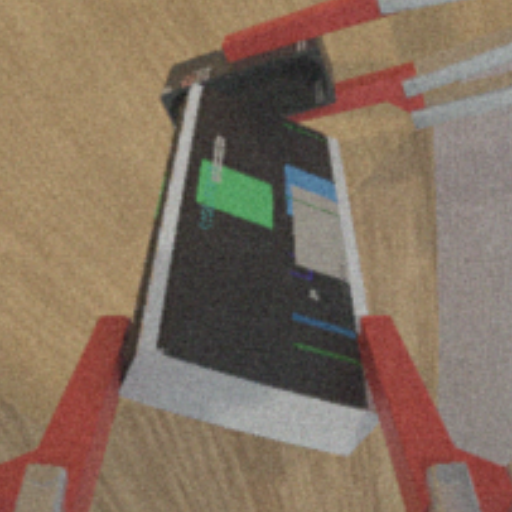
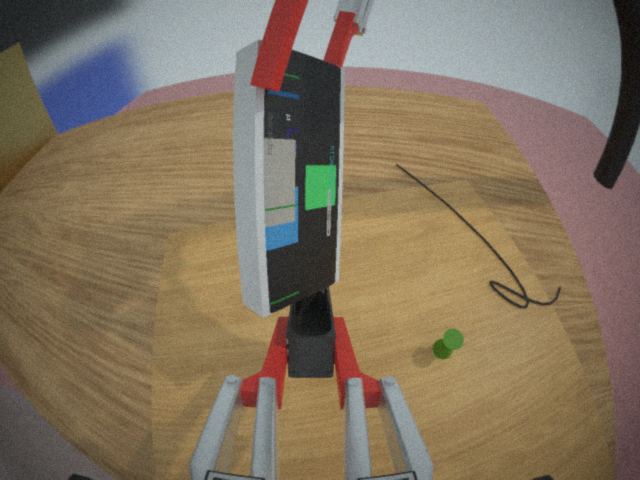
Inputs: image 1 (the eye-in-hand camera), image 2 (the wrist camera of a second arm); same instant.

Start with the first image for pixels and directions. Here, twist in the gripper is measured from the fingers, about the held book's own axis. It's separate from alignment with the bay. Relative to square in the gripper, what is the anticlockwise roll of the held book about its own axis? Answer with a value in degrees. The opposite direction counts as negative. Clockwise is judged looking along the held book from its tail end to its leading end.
-23

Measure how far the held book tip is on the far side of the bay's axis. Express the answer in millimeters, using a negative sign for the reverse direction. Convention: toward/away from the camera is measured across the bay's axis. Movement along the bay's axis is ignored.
+7.8

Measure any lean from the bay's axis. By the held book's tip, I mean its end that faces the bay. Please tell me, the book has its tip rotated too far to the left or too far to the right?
Too far to the left.

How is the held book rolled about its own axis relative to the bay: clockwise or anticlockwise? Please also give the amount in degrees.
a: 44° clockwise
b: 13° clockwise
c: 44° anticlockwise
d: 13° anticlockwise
a

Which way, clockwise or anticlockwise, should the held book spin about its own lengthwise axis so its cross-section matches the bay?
anticlockwise

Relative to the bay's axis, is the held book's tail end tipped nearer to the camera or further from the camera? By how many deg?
nearer, 1°
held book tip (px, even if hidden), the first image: [255, 131]
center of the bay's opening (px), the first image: [247, 98]
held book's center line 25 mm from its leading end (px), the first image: [255, 168]
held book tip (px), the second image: [295, 292]
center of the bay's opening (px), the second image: [311, 306]
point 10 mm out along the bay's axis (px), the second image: [311, 290]
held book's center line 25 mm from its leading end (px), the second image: [294, 249]
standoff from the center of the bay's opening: 9.4 mm
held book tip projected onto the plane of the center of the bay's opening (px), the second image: [295, 306]
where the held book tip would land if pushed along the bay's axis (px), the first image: [257, 118]

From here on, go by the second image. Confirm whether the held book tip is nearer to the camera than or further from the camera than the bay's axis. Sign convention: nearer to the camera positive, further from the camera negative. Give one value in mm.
+0.2
